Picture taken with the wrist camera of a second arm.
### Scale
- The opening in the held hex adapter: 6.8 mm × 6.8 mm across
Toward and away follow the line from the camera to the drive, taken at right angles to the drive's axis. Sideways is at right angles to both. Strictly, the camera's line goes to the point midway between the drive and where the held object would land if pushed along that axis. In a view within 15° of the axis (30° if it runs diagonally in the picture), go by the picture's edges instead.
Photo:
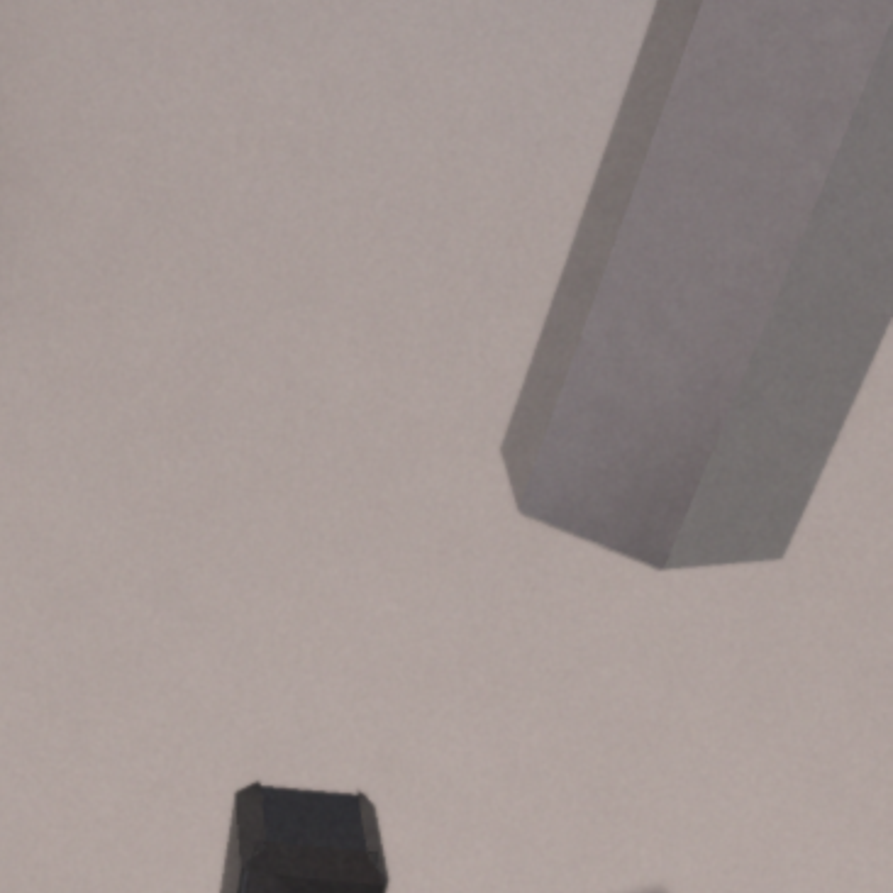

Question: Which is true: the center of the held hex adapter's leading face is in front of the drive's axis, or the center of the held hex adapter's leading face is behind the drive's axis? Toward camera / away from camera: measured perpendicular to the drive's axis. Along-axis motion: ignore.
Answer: behind
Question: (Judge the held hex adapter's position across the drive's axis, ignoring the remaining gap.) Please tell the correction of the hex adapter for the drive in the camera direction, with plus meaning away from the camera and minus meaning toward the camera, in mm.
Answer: -25.3 mm
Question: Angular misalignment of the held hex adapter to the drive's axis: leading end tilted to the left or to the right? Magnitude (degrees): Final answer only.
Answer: 6.2 deg left
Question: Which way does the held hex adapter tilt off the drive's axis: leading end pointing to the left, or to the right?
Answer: left
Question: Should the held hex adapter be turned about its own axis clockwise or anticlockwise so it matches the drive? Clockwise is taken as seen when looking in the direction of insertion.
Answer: anticlockwise
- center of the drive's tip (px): (312, 817)
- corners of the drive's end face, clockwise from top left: (249, 778), (366, 789), (379, 858), (256, 846)
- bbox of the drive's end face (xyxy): [249, 778, 379, 858]
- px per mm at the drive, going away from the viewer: 12.8
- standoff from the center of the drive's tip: 5.9 mm
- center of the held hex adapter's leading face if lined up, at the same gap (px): (332, 708)
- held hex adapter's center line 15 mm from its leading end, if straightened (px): (706, 227)
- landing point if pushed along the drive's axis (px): (608, 605)
